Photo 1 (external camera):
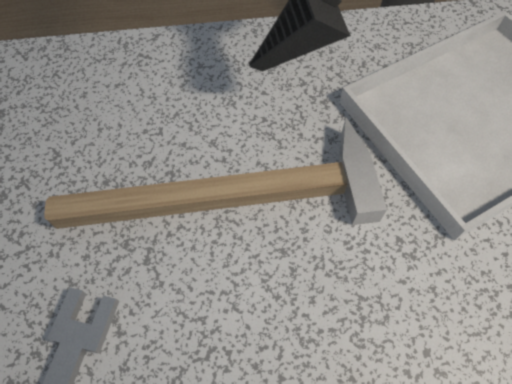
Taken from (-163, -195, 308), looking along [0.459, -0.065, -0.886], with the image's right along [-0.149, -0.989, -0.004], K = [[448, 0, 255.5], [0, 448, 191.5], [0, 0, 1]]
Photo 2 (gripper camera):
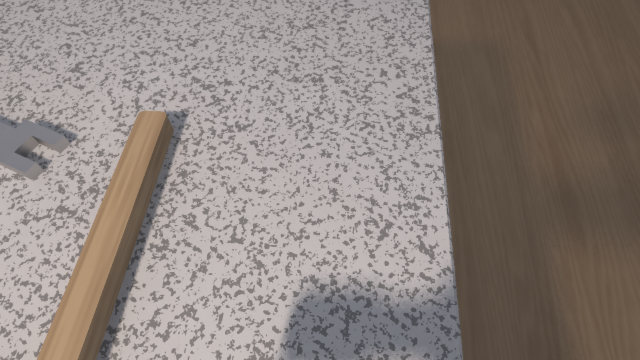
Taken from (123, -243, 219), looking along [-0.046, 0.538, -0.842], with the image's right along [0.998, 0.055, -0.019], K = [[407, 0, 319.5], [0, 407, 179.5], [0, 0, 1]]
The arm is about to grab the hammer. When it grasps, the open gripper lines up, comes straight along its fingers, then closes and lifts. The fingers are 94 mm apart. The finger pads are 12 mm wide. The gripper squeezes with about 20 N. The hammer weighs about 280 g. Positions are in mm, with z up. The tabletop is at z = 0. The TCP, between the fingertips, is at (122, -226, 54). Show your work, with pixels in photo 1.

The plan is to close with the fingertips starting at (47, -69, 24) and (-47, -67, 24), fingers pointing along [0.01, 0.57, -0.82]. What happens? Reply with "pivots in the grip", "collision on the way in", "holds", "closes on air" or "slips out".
Open fingertips: (52, 145) and (40, 262)
Their height above the table: 24 mm
Way in: clear.
Between the pads: nothing. They close 6 mm short of it.
Answer: closes on air
